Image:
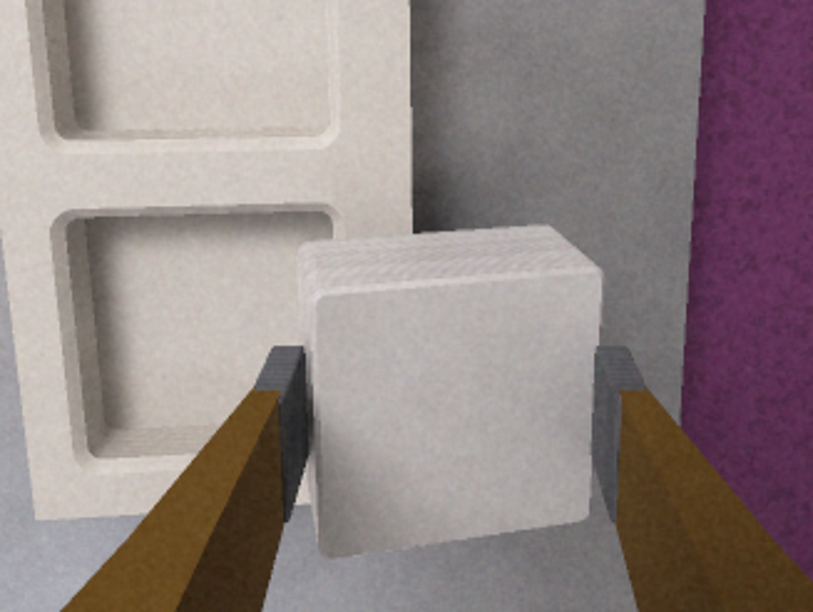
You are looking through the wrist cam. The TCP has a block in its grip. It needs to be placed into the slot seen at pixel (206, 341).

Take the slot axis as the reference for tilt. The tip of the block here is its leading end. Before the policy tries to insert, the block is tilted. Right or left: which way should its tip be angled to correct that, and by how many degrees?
Right, 8.2 degrees

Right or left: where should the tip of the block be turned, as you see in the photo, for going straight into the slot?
right

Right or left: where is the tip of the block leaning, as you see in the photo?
left

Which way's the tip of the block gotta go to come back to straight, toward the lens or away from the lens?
Away

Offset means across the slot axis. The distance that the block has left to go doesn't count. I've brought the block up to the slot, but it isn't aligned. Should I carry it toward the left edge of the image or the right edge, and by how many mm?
The left edge, 39.5 mm
